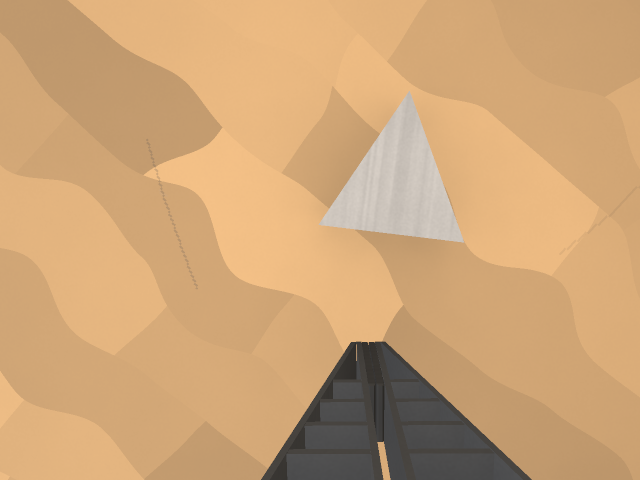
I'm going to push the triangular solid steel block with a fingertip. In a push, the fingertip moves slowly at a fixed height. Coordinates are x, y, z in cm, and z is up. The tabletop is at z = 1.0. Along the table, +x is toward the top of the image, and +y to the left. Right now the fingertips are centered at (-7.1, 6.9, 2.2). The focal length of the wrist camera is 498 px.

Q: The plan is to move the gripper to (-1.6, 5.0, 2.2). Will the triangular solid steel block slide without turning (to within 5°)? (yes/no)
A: no

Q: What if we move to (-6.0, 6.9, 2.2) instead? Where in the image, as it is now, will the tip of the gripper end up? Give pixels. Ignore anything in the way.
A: (368, 329)
